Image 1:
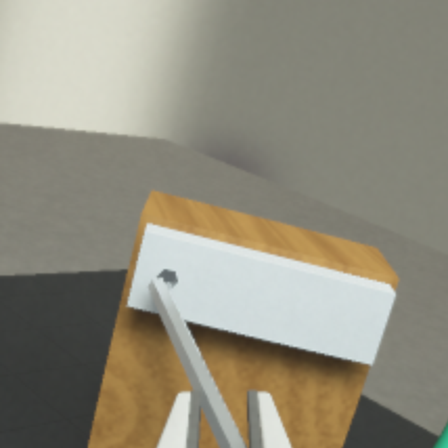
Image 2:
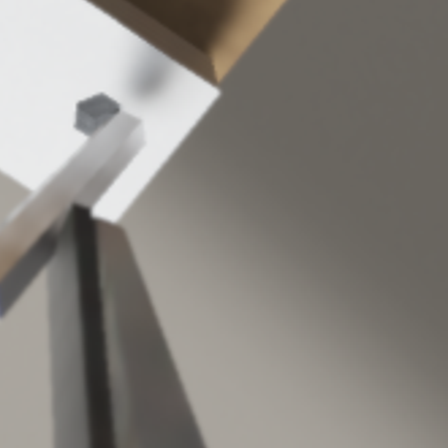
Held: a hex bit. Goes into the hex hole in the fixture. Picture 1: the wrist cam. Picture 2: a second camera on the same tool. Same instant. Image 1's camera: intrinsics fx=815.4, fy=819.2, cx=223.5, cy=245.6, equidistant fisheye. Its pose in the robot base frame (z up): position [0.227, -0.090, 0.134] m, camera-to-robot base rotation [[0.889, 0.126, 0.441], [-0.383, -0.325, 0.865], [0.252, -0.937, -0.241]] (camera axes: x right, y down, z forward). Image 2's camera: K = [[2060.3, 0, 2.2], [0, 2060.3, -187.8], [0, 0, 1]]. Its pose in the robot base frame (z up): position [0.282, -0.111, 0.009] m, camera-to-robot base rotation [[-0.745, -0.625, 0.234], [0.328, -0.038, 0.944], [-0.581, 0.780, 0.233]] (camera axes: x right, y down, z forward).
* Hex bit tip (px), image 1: (157, 285)
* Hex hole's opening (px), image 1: (167, 279)
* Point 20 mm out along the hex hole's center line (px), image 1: (161, 305)
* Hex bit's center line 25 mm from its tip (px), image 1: (181, 338)
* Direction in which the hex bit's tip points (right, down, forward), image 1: [-0.28, -0.41, 0.87]
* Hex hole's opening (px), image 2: (99, 117)
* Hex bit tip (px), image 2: (124, 133)
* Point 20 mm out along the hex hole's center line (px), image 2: (106, 211)
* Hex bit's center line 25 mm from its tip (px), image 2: (81, 180)
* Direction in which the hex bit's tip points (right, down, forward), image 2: [0.20, -0.01, 0.98]
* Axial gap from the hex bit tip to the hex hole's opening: 0.0032 m
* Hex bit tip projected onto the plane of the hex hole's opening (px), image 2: (122, 119)
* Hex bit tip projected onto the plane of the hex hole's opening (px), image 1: (157, 281)

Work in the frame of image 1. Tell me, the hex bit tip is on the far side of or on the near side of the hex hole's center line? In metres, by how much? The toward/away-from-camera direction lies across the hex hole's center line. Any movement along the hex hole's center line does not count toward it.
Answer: Far side, 0.0011 m

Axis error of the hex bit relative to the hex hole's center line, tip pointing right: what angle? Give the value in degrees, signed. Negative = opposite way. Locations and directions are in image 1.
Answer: -18

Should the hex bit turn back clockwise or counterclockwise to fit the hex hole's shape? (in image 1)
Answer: clockwise

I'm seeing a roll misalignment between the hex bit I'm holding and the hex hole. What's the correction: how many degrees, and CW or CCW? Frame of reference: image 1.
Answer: 15° CW

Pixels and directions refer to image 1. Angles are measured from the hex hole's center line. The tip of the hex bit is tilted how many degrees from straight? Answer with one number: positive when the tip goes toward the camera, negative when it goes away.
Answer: +6°
